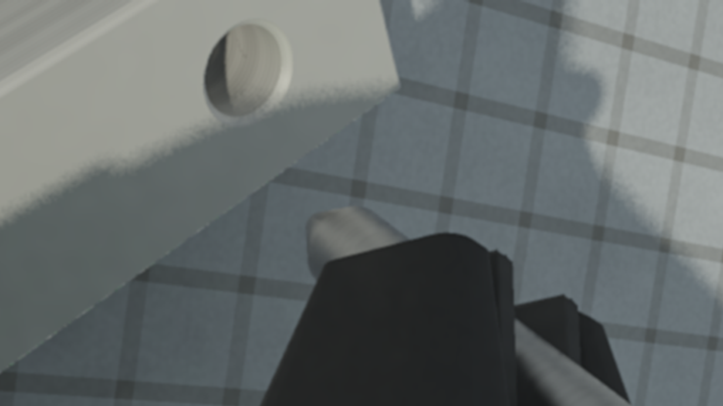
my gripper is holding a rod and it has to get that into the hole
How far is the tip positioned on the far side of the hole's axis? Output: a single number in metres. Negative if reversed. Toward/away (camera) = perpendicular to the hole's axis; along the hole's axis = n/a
-0.0006
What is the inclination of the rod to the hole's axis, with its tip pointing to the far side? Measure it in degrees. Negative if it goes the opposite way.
6
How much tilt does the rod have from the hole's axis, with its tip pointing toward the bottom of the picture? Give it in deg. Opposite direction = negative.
-6
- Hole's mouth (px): [249, 73]
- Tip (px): [317, 224]
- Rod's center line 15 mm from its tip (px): [435, 318]
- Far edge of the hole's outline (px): [279, 91]
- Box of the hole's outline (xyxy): [209, 26, 286, 119]
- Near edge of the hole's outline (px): [216, 54]
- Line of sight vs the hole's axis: 42 degrees
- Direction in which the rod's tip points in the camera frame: [-0.62, -0.49, 0.61]
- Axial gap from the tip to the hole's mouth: 0.0145 m
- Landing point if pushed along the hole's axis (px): [199, 157]
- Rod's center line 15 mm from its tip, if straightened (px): [458, 304]
